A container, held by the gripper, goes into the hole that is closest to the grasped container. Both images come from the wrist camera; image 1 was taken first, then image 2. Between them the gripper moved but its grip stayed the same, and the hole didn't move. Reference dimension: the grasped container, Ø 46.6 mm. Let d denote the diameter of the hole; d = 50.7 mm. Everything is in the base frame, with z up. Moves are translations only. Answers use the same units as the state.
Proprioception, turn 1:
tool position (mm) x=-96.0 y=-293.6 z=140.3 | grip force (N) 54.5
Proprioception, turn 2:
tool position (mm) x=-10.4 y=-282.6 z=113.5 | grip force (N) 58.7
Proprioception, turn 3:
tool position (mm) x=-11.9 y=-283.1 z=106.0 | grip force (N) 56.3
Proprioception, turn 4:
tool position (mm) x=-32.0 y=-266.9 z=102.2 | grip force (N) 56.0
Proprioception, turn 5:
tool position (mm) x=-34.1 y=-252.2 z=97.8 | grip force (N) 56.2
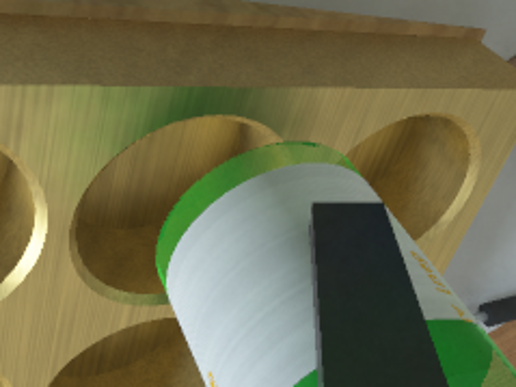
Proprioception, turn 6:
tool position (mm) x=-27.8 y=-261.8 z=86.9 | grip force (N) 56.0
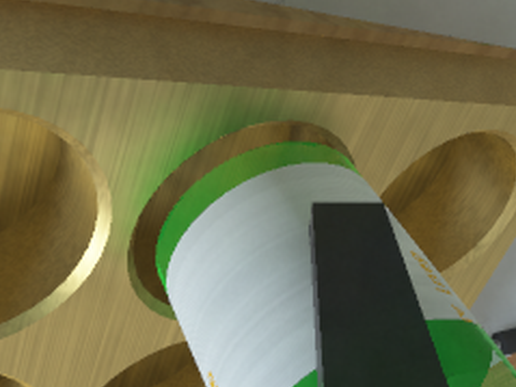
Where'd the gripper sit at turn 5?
x=-34.1 y=-252.2 z=97.8
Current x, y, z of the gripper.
x=-27.8 y=-261.8 z=86.9
